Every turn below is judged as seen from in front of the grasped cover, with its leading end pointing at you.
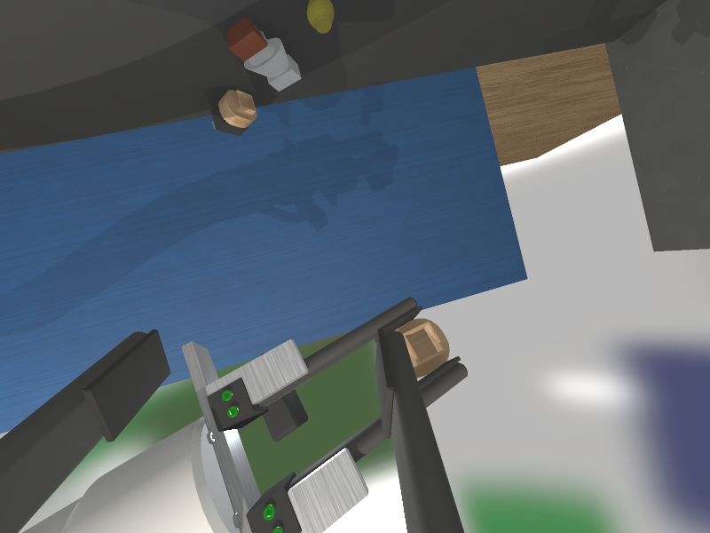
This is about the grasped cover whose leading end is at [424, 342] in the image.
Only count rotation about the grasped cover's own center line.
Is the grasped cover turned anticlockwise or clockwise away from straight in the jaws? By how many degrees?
Clockwise, 6.0°

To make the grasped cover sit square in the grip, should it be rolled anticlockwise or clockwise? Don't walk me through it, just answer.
Anticlockwise

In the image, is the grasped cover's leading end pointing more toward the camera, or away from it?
Toward
